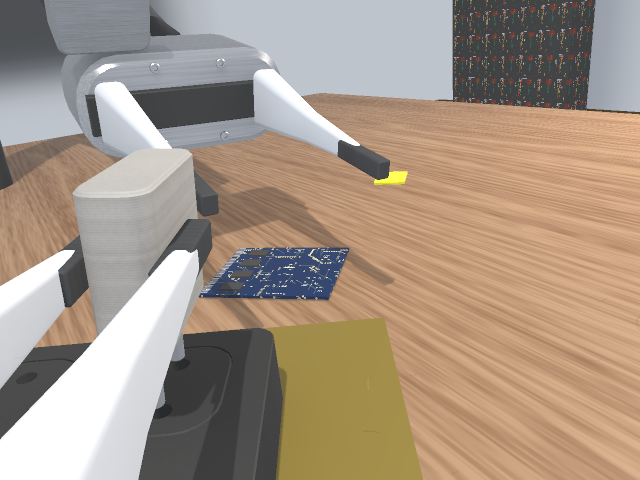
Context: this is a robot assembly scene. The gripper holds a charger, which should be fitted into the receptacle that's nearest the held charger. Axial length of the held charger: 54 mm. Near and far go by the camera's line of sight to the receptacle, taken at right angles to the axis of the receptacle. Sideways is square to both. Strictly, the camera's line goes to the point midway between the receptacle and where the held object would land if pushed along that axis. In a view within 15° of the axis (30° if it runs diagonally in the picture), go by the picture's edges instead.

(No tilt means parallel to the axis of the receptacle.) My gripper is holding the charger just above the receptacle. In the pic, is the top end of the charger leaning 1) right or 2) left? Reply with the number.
1

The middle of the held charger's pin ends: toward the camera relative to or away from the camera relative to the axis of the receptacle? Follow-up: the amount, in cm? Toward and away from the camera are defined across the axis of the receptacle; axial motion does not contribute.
toward, 0.2 cm

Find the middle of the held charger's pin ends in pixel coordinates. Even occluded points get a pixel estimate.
[166, 379]

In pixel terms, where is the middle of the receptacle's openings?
[171, 386]

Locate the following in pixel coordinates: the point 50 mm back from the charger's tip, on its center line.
[142, 183]

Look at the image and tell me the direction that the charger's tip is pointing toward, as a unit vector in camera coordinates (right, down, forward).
[0.00, 0.93, 0.36]

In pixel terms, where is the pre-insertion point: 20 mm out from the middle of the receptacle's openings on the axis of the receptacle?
[154, 318]

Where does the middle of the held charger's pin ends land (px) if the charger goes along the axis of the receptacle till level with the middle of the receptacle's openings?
[169, 392]
